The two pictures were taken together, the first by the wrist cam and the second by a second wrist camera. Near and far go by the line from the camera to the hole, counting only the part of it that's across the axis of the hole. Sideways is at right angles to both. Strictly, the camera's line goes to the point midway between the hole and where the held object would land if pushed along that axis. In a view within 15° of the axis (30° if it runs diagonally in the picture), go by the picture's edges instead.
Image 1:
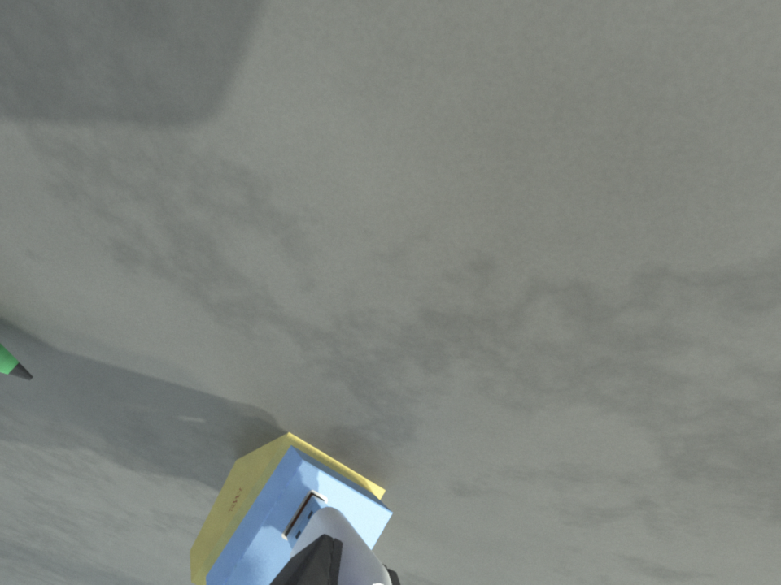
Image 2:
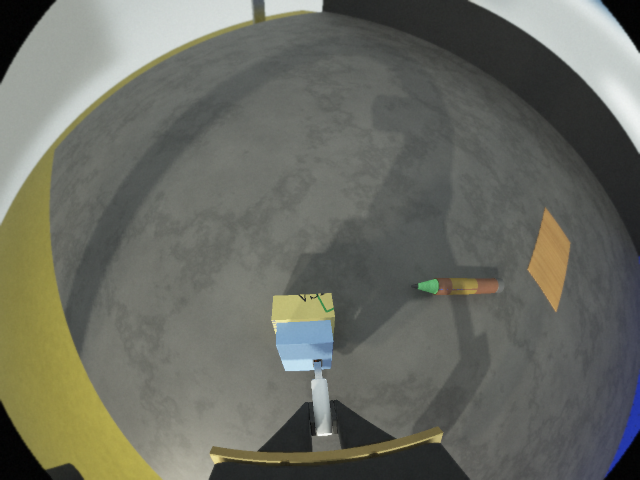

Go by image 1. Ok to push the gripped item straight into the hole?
Yes. It's lined up and straight, so push it straight in.

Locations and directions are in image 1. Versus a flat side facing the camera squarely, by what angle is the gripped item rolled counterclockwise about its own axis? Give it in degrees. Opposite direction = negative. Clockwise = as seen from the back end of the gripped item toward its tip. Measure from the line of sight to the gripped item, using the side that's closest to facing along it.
27
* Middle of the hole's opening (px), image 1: (304, 517)
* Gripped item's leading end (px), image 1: (306, 519)
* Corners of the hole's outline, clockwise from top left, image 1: (310, 491), (325, 500), (299, 543), (283, 535)
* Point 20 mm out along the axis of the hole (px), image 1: (325, 552)
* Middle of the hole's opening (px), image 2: (317, 363)
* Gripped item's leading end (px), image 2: (317, 365)
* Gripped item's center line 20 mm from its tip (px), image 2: (320, 394)
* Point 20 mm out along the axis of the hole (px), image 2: (320, 392)
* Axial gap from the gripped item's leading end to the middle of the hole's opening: 1.3 mm
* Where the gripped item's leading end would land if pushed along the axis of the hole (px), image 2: (317, 363)
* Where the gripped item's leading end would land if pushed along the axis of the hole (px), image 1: (305, 517)
